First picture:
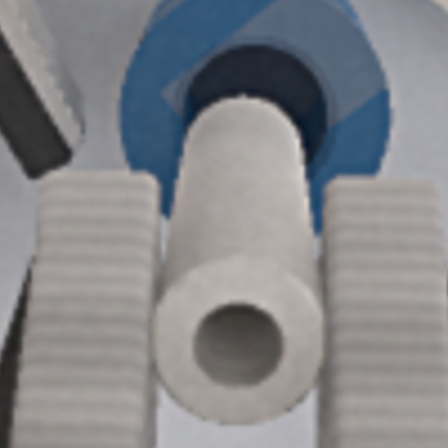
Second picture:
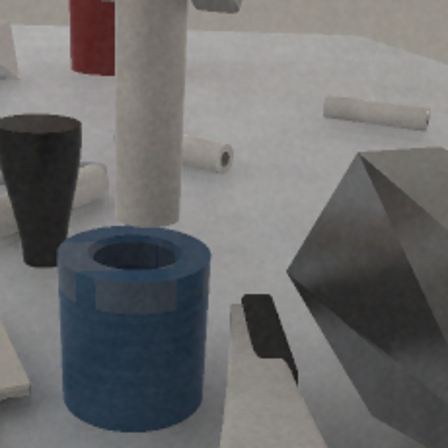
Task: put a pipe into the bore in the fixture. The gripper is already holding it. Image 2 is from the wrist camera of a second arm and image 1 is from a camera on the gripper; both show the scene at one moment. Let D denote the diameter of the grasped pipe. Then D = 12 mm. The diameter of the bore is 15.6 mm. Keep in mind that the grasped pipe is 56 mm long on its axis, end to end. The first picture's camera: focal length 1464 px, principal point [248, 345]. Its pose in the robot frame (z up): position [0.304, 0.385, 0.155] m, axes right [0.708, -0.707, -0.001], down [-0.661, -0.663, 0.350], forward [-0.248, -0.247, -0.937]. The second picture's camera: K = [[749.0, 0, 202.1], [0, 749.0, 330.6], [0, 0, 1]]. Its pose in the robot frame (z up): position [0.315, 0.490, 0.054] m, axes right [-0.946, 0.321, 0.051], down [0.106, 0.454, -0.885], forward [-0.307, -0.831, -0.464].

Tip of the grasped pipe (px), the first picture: [242, 155]
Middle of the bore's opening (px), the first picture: [254, 119]
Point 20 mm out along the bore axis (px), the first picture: [255, 164]
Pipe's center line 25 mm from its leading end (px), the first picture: [241, 221]
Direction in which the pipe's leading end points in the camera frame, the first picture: [0.00, -0.35, 0.94]
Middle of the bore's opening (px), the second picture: [134, 251]
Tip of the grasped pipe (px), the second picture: [147, 216]
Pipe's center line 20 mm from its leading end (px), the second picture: [149, 107]
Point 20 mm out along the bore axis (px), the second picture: [136, 145]
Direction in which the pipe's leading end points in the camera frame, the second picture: [-0.05, 0.88, 0.46]
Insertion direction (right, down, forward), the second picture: [-0.05, 0.88, 0.46]
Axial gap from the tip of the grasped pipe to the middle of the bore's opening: 6.5 mm
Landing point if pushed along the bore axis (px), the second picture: [147, 249]
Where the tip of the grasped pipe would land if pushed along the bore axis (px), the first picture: [242, 141]
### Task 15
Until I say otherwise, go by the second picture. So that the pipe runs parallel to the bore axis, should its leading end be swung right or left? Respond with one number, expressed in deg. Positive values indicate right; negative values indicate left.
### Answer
0
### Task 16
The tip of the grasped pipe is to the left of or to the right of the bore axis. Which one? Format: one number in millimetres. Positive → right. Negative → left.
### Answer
2.3
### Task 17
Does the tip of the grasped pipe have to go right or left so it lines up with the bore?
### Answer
Left
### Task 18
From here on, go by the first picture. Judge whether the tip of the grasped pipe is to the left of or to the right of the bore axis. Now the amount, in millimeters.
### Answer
1.3 mm left
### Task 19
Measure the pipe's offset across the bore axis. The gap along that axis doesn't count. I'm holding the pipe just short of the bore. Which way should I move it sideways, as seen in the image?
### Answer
Right.
